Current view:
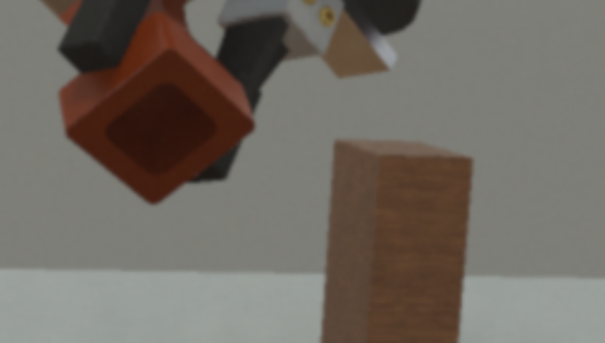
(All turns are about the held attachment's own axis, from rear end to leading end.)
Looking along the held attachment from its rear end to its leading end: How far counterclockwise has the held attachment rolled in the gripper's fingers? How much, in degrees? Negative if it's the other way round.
-4
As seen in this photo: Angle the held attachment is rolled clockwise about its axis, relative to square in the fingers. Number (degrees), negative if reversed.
-4
